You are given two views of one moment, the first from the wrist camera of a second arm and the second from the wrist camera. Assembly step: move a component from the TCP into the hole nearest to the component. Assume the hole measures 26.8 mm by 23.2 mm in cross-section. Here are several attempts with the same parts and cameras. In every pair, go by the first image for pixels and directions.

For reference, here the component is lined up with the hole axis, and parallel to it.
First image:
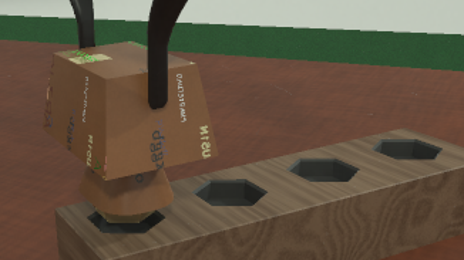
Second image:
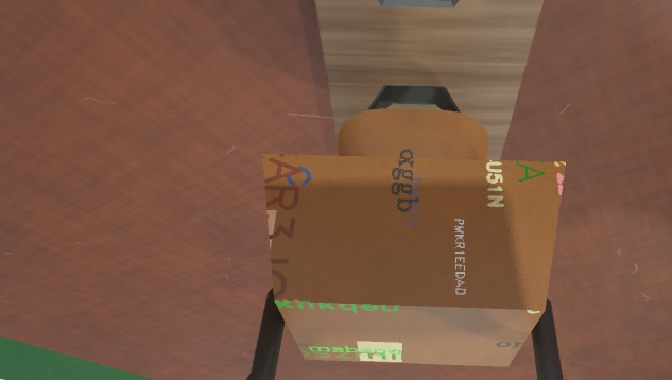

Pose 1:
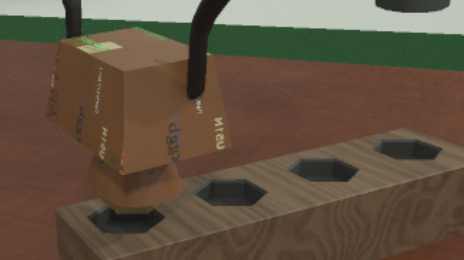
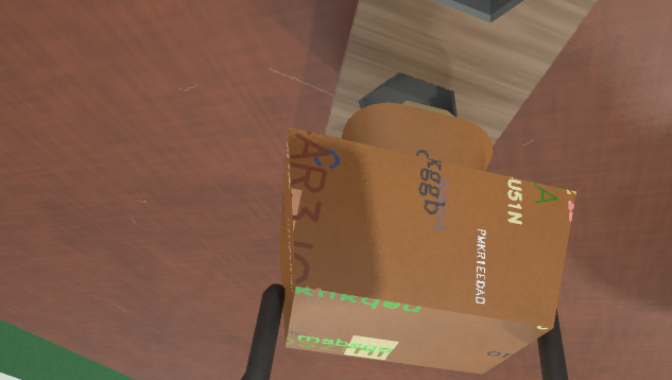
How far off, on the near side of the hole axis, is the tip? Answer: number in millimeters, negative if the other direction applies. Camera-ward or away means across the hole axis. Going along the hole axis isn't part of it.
1
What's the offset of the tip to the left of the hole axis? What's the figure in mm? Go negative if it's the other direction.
-3
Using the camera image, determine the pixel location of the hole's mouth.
(125, 217)

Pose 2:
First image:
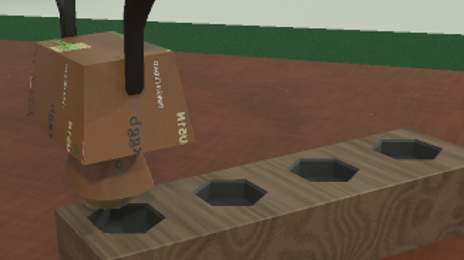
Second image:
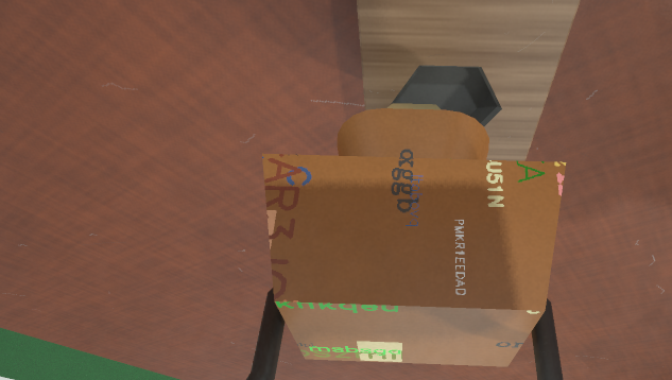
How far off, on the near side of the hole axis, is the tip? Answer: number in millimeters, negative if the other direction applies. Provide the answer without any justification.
-6
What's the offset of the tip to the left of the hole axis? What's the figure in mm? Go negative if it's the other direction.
7
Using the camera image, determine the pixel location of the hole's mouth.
(125, 217)

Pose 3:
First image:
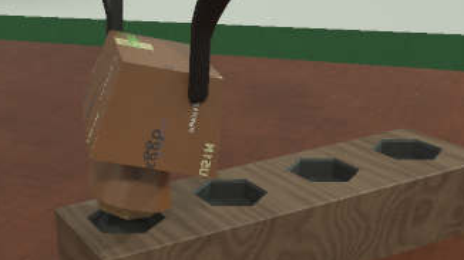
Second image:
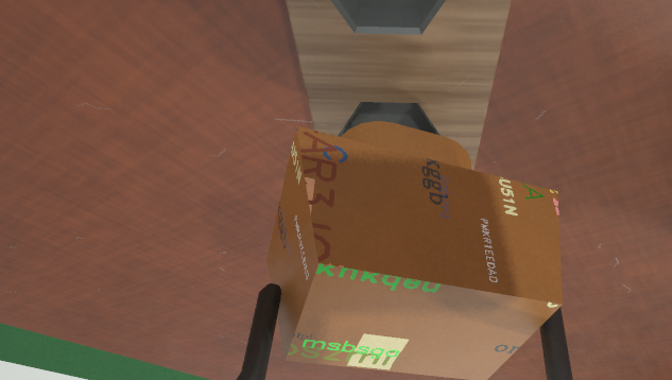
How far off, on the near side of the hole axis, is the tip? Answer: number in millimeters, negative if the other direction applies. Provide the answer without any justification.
3
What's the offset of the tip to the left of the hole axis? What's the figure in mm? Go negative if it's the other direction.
1
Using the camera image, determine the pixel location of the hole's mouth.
(125, 217)

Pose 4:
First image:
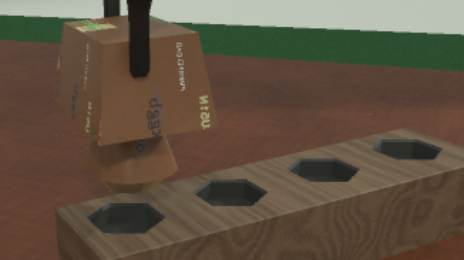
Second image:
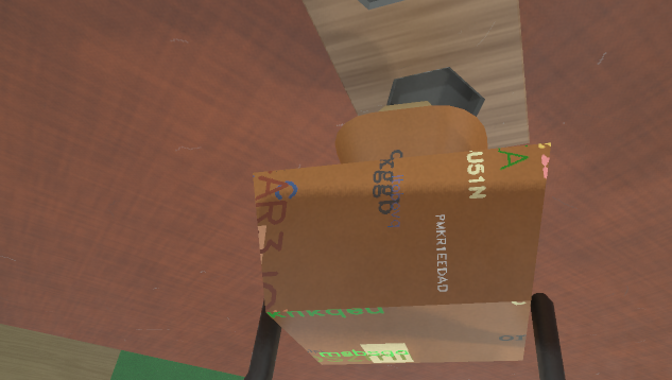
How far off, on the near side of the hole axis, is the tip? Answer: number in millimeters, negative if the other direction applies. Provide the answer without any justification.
-6
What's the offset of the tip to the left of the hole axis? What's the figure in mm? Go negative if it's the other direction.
-2
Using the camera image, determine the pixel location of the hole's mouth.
(125, 217)
